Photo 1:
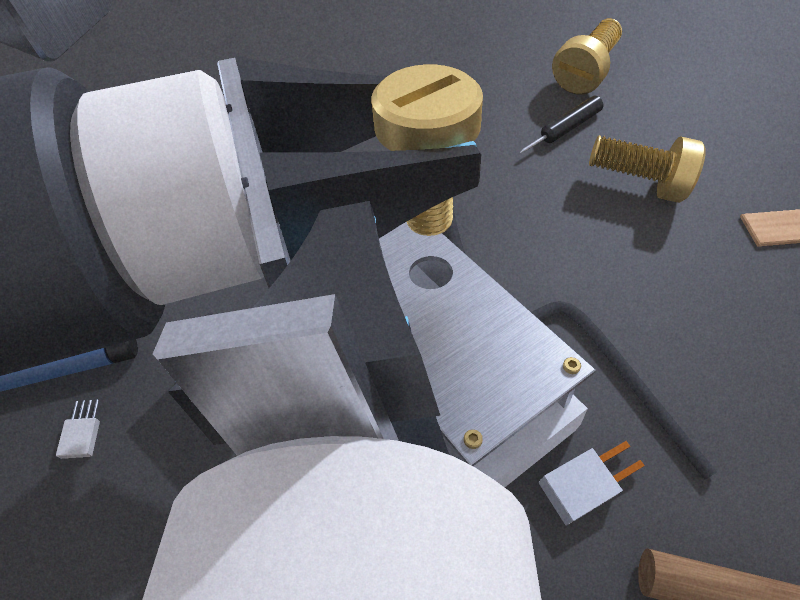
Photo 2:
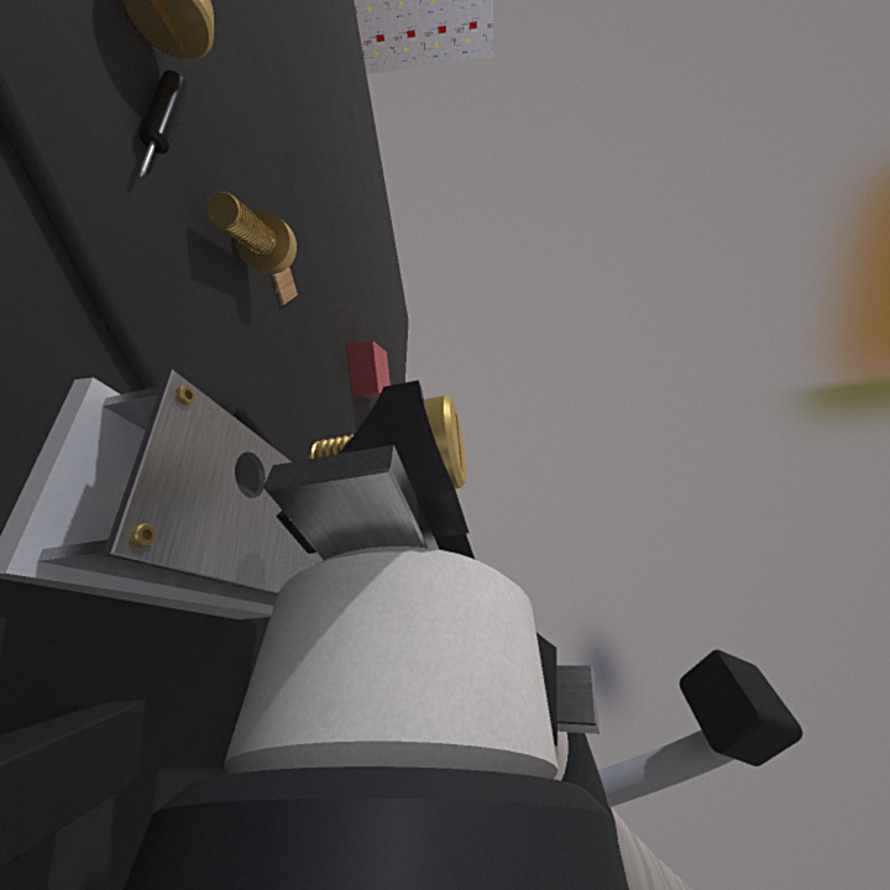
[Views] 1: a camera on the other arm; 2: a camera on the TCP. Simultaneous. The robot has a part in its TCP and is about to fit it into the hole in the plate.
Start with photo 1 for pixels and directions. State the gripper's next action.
It's lined up and straight, so slide it straight in.
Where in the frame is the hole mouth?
[430, 272]
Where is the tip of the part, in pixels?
[429, 220]
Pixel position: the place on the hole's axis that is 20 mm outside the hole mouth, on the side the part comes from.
[430, 234]
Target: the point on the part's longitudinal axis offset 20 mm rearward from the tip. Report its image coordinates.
[428, 173]
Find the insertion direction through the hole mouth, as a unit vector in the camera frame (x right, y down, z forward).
[0.05, 0.63, 0.78]
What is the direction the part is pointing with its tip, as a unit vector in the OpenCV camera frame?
[0.05, 0.63, 0.78]
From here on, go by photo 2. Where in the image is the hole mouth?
[250, 474]
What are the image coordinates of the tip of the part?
[320, 463]
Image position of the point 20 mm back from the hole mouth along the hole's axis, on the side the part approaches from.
[303, 466]
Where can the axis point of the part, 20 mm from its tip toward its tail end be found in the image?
[376, 454]
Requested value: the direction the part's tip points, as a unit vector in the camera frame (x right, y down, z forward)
[-0.98, 0.16, 0.15]
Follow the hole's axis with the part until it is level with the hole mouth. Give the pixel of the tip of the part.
[250, 475]
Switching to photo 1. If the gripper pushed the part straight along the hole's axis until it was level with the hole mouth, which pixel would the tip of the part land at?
[430, 272]
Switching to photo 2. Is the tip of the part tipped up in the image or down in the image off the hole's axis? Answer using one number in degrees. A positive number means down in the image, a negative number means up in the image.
0
